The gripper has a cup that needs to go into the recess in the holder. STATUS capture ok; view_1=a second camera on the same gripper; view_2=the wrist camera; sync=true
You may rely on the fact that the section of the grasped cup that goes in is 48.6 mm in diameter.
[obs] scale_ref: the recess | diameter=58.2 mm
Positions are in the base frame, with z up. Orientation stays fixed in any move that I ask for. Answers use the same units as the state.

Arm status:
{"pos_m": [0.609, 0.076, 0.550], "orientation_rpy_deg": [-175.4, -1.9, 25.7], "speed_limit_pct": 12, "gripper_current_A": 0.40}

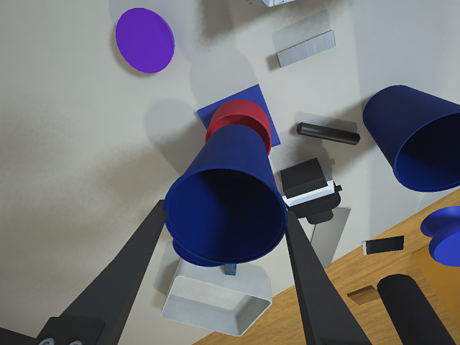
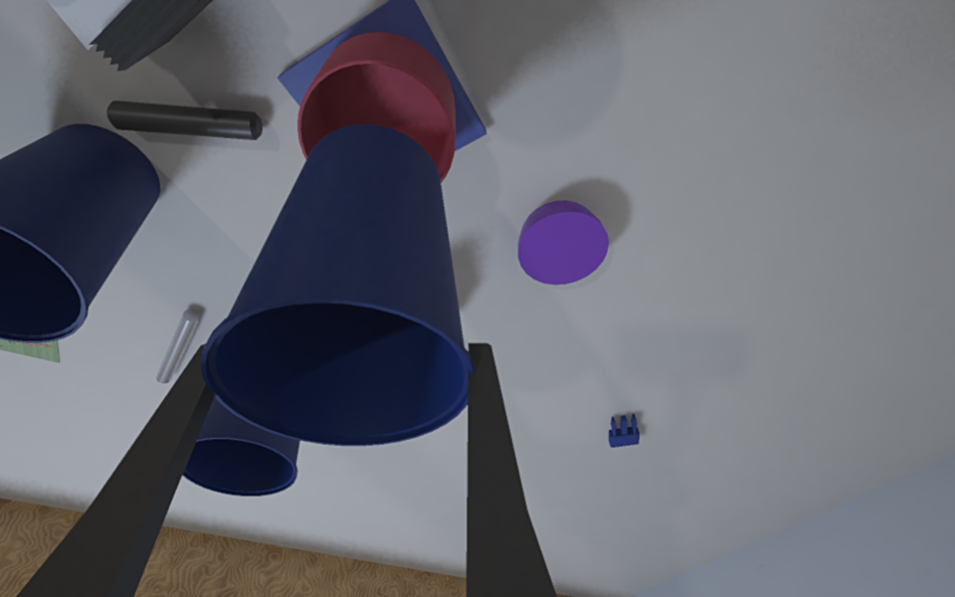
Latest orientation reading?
[-175.4, -1.9, 25.7]
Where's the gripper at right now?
[0.609, 0.076, 0.550]
